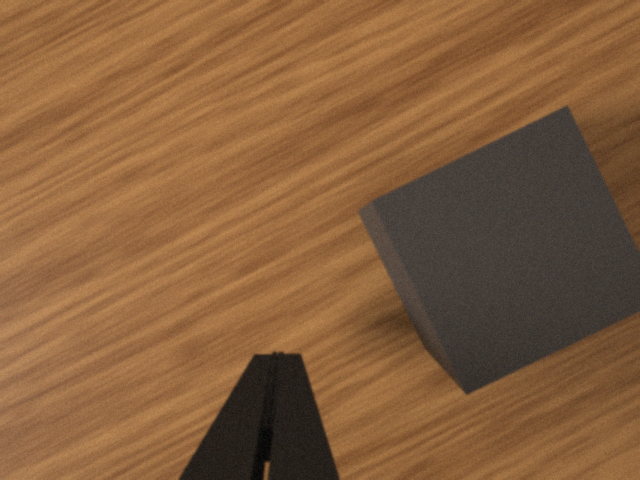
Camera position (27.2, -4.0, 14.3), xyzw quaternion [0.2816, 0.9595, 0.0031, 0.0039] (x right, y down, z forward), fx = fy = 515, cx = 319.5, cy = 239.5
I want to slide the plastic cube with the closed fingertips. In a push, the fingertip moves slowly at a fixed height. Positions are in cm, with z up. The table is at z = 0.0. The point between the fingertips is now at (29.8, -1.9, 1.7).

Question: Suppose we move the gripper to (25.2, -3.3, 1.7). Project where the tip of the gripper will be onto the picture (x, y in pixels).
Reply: (407, 215)

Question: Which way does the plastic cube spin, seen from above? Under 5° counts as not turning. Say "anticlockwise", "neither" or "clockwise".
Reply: clockwise

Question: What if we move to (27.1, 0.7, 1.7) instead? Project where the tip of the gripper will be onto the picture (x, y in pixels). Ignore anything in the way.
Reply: (428, 394)

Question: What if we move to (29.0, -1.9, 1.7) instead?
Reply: (307, 348)

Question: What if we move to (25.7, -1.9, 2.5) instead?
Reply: (427, 278)

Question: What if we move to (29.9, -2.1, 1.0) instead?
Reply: (272, 352)
